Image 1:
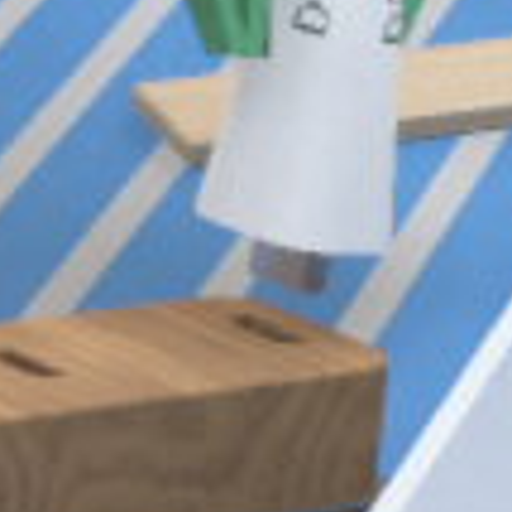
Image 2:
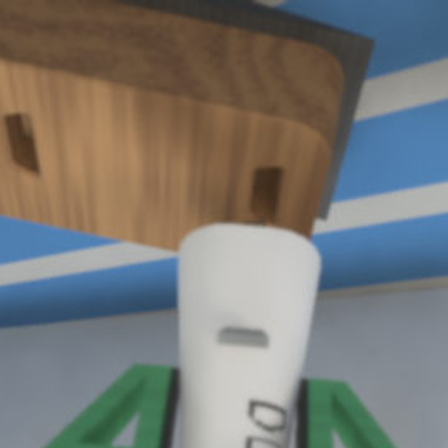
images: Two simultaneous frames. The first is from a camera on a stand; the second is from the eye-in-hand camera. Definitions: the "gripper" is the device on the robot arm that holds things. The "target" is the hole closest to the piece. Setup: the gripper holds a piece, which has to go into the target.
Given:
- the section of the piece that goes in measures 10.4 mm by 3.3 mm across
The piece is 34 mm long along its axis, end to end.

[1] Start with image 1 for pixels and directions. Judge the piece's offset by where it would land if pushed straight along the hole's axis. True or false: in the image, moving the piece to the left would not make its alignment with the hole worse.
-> True
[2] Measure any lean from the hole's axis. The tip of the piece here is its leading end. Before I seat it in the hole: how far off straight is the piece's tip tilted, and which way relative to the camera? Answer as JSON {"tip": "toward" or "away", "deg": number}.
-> {"tip": "toward", "deg": 4}
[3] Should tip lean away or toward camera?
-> away
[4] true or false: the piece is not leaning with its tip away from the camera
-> true
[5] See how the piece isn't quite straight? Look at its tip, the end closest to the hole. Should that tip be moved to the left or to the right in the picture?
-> Right
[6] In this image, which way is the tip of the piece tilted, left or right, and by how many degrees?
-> Left, 5 degrees
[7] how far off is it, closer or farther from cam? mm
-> closer, 2.4 mm
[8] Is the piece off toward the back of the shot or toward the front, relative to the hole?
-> Toward the front
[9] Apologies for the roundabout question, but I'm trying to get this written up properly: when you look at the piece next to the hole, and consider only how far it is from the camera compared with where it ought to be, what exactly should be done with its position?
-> Move it farther from the camera
